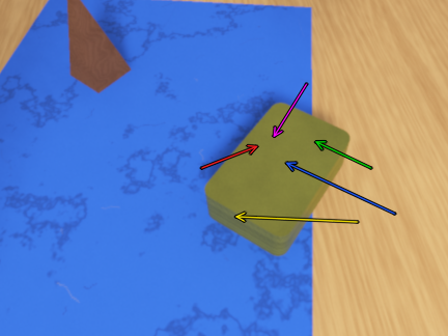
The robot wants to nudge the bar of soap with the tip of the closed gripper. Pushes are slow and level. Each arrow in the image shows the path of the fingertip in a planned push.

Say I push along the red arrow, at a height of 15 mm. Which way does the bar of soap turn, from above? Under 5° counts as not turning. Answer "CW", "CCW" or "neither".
CW
